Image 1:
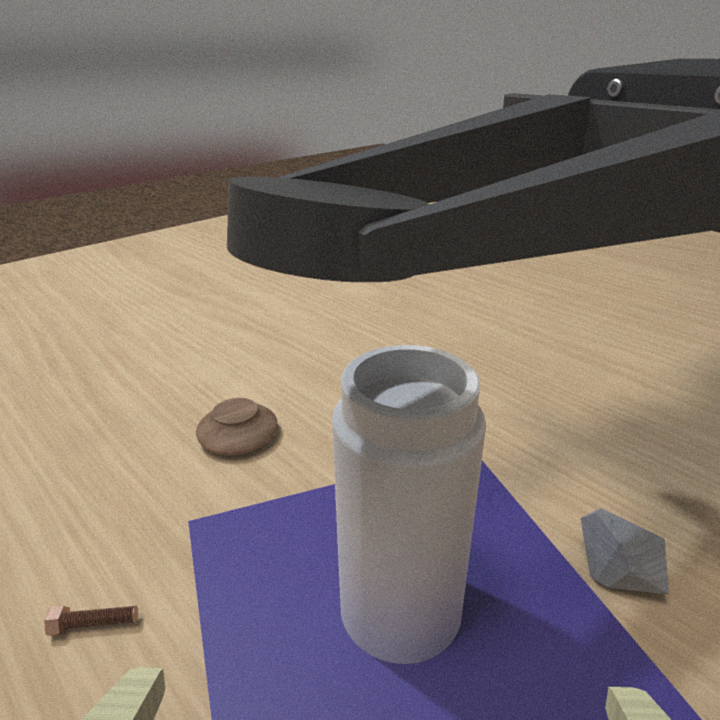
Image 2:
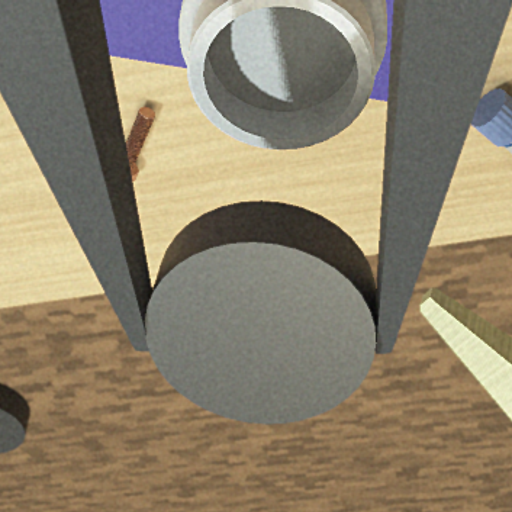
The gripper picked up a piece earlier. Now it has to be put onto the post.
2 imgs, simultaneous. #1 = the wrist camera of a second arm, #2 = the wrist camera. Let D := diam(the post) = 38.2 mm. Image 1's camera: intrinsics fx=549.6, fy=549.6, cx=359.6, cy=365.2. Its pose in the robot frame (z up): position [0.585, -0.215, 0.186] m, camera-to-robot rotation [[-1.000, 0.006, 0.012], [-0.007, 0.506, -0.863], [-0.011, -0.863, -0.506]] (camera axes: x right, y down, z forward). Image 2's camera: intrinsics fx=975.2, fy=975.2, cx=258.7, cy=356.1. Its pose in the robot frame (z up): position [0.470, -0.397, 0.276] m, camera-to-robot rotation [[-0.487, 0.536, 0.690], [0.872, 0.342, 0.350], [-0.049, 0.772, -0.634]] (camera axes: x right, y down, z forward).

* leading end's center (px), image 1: [324, 256]
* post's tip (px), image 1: [409, 376]
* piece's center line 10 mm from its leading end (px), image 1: [329, 211]
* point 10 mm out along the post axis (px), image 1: [411, 344]
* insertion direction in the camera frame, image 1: [0.01, 0.86, 0.51]
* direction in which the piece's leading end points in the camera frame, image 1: [-0.13, 0.92, 0.38]
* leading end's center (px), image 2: [266, 294]
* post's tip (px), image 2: [280, 77]
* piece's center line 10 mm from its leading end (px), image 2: [261, 326]
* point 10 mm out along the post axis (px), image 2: [278, 107]
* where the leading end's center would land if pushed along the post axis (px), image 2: [273, 168]
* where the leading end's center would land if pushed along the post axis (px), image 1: [331, 398]

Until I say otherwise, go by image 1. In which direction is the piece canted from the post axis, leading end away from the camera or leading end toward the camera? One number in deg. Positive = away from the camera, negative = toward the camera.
-7.8

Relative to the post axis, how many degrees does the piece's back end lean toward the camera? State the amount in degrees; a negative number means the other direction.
-7.8

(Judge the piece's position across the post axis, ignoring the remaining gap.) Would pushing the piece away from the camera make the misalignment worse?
No

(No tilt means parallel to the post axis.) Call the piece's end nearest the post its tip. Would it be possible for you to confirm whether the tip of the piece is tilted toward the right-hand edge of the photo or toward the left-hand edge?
It is tilted toward the left-hand edge.

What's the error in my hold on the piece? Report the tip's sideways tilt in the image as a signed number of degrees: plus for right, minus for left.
-7.7°

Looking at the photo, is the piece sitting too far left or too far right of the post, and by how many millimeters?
Too far left, 21.0 mm

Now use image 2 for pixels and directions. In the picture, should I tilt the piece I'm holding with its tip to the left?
Yes
